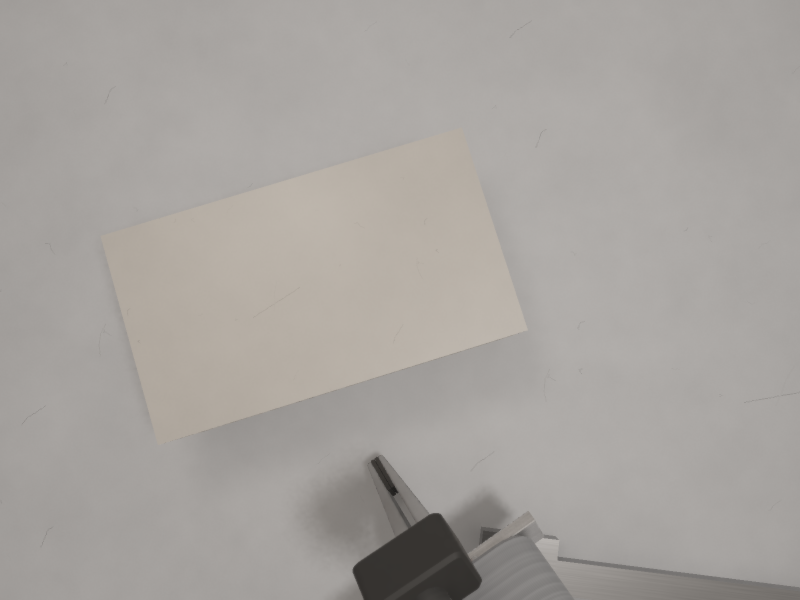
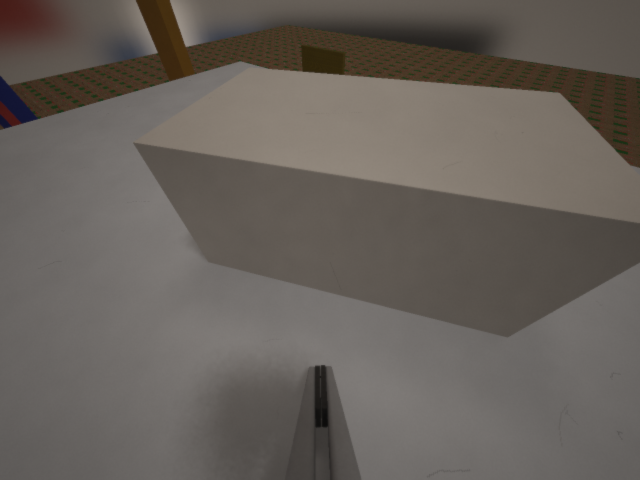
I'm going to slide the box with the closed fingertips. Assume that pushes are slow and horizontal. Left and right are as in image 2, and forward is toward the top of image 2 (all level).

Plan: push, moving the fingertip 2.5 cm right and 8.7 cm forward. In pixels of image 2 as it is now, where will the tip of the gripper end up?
(357, 228)

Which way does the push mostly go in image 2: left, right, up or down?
up

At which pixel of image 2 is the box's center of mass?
(363, 187)

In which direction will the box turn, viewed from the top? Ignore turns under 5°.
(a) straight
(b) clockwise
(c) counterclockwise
a

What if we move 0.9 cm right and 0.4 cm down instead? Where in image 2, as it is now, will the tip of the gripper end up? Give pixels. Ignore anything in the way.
(339, 375)

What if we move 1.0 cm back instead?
(320, 400)
